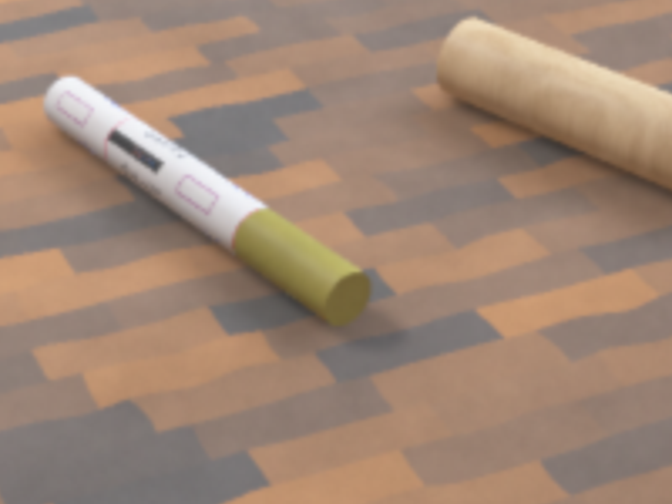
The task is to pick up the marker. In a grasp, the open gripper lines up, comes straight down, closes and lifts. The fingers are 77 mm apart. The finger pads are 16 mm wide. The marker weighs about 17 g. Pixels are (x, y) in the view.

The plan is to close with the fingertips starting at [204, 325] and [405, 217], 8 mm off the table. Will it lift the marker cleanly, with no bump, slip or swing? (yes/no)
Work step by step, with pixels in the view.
Way in: clear.
The fingers overlap it by 8 mm from their tips.
Width at the pads: 17 mm
Once gripped, the pads press on it about 5° from head-on.
Weight: about 17 g
Center of mass: [194, 191], 53 mm horizontally from the middle of where it's gripped
The pads can hold that.
Answer: yes
